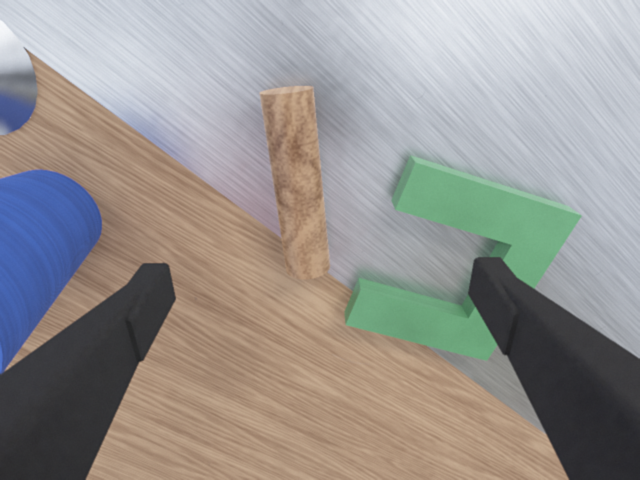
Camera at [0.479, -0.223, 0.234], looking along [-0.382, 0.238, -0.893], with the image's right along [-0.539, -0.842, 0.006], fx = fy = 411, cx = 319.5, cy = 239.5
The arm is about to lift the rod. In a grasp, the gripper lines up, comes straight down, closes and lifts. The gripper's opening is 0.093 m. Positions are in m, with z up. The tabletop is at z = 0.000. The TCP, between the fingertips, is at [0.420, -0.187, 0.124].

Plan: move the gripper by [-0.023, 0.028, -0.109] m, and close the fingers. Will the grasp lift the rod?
Yes
